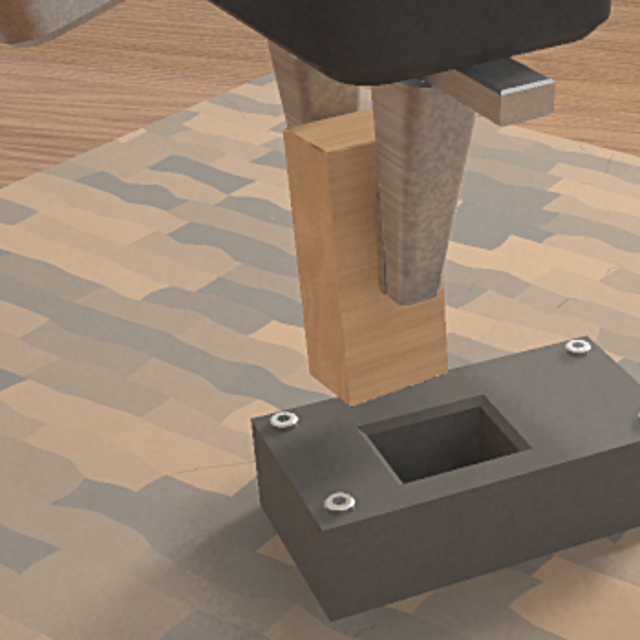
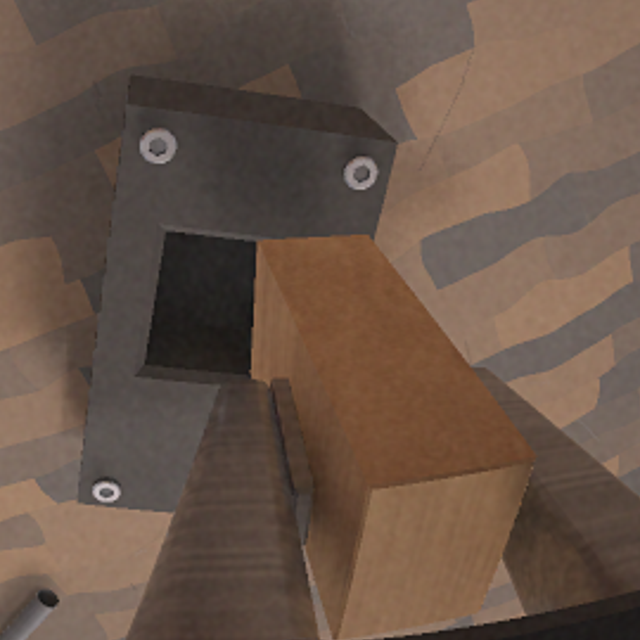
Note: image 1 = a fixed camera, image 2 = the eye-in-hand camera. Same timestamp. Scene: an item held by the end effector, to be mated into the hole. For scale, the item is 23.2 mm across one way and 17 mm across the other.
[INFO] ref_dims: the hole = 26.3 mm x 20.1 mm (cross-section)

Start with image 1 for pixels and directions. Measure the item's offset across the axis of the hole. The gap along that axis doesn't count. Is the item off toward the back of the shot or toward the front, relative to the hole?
Toward the back
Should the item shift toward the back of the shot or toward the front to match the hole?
Toward the front
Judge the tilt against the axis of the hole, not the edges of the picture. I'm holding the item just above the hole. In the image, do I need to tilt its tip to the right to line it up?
No
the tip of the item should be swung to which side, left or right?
left
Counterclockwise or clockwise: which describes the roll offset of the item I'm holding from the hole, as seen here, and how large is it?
Counterclockwise, 9°.
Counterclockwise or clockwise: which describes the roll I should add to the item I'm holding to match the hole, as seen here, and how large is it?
Clockwise, 9°.
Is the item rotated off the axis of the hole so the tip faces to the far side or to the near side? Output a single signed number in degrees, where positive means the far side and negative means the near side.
-3
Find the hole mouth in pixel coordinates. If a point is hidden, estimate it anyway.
(443, 437)
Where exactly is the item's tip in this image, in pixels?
(379, 374)
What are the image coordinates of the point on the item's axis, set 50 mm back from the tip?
(360, 142)
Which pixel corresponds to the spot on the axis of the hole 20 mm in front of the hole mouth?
(441, 354)
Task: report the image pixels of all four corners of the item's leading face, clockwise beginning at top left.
(309, 375), (405, 343), (448, 373), (350, 408)
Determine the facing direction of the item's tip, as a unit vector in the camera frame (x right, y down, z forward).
[0.02, 0.86, 0.52]
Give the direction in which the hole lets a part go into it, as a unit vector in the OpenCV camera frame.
[-0.01, 0.83, 0.55]
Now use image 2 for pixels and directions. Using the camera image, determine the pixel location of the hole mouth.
(213, 312)
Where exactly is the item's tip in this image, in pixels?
(307, 305)
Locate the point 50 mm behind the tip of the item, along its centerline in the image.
(422, 539)
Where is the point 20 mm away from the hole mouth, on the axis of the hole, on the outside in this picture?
(224, 379)
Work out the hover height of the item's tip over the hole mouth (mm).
11 mm
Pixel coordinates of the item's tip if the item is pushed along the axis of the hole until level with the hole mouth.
(295, 273)
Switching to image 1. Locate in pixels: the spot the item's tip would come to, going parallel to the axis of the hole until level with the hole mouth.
(381, 418)
